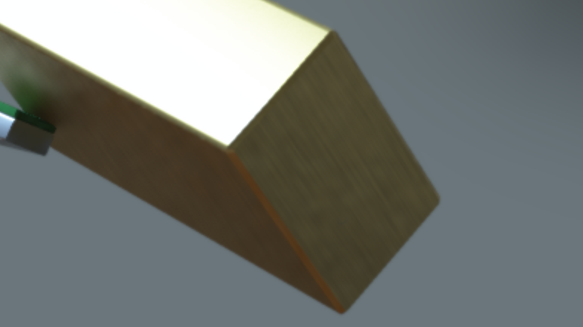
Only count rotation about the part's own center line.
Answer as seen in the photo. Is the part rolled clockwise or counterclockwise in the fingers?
Clockwise
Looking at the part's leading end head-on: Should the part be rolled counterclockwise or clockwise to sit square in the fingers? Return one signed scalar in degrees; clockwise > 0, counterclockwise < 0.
-23
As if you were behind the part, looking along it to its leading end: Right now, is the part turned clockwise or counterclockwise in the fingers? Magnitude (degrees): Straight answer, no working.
23° counterclockwise
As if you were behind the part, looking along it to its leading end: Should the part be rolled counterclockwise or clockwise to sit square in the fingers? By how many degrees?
23° clockwise
